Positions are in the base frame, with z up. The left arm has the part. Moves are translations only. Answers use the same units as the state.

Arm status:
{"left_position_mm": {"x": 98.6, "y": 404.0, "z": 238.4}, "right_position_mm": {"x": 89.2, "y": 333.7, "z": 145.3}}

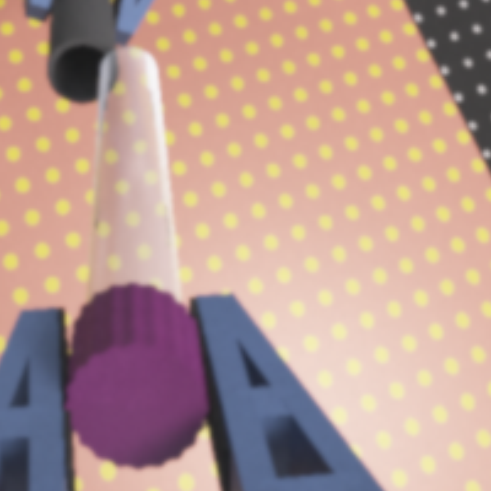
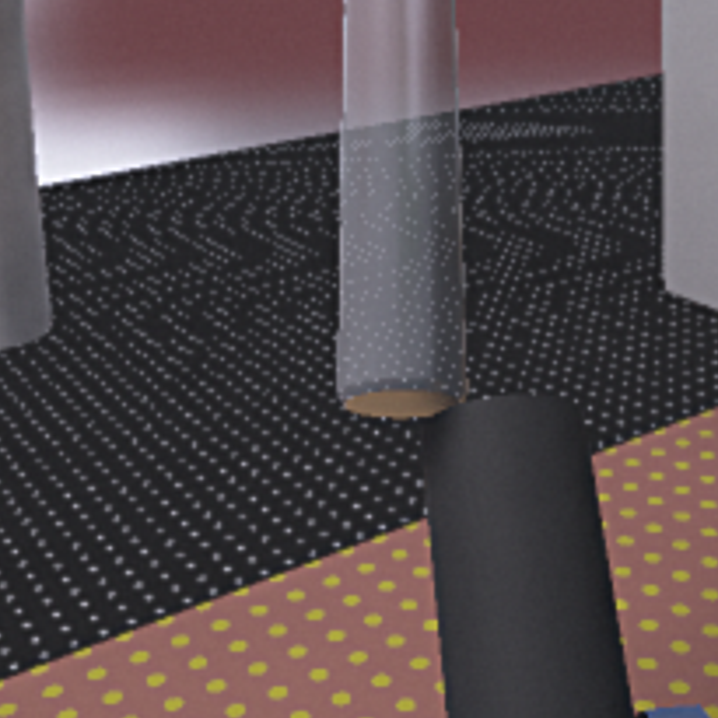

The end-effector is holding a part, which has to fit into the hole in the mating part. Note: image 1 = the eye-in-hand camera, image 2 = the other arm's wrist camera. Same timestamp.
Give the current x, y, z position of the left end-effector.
{"x": 98.6, "y": 404.0, "z": 238.4}
